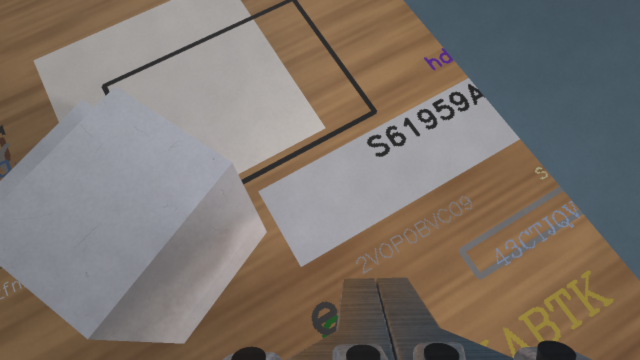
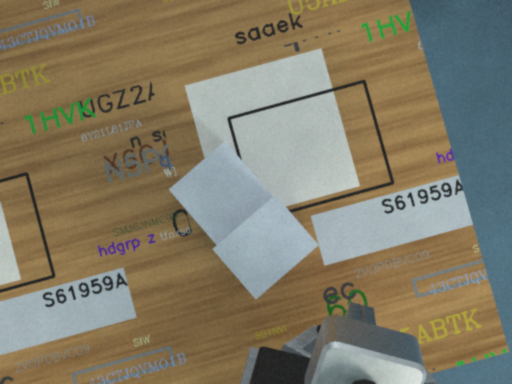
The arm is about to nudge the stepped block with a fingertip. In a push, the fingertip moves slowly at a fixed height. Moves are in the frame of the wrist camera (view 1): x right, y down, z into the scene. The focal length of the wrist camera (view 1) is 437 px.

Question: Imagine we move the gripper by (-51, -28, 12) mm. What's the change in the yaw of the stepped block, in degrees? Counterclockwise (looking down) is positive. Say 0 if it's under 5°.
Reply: 20

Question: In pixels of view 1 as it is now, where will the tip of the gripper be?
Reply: (143, 171)

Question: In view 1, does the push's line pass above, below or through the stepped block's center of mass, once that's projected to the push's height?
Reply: Above it
